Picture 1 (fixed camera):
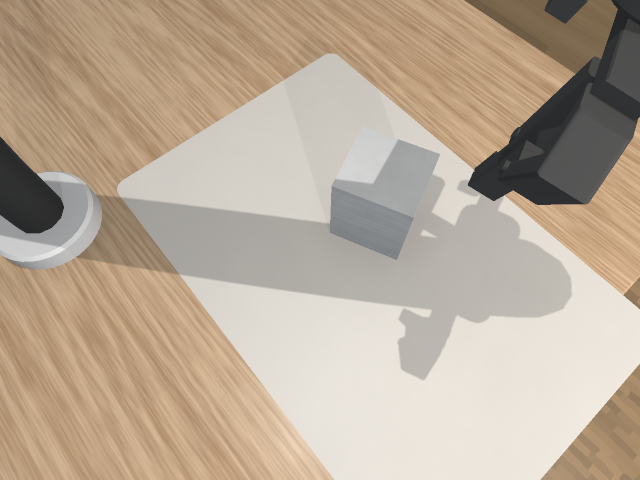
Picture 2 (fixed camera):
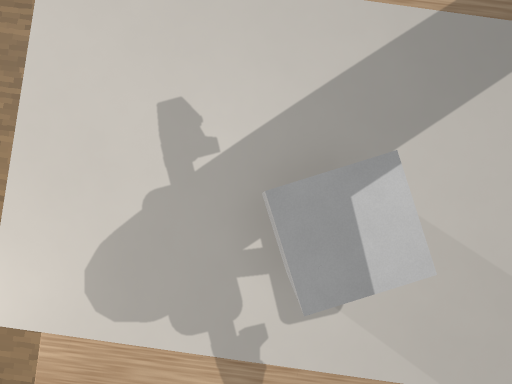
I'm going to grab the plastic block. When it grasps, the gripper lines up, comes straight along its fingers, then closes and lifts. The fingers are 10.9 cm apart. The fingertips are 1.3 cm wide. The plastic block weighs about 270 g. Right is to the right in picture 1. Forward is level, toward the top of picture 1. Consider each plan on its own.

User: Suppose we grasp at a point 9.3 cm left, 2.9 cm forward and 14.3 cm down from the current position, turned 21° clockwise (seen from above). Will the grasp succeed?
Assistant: No

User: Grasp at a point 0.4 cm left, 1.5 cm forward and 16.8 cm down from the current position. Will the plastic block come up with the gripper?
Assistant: No.

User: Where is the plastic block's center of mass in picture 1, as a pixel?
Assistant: (380, 196)

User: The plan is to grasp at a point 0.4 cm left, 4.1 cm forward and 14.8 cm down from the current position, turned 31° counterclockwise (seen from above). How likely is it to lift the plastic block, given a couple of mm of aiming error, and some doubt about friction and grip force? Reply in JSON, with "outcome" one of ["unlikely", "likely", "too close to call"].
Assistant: {"outcome": "unlikely"}

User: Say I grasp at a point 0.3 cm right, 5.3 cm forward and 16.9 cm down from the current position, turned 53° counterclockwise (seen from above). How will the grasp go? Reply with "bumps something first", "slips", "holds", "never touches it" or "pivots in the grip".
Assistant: never touches it

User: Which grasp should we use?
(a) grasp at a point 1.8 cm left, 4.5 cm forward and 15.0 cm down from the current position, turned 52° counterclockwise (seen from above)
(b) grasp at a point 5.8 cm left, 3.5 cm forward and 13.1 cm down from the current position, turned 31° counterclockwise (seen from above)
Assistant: (b)

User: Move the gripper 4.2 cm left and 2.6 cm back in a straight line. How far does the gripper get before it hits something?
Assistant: All the way

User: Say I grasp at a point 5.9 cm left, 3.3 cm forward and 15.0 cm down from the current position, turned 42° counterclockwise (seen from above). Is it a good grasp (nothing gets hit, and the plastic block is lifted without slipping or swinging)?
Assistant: Yes.

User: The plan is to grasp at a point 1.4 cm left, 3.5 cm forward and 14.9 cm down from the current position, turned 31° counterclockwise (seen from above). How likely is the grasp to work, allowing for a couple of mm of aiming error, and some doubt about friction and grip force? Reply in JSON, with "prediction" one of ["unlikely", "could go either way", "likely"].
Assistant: {"prediction": "unlikely"}

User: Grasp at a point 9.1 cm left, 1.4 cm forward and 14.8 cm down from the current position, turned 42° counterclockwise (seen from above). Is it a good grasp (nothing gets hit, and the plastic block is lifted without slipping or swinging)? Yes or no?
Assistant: No

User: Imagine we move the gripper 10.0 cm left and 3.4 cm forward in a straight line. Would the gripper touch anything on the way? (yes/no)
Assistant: no

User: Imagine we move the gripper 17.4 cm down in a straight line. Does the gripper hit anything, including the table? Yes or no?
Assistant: No
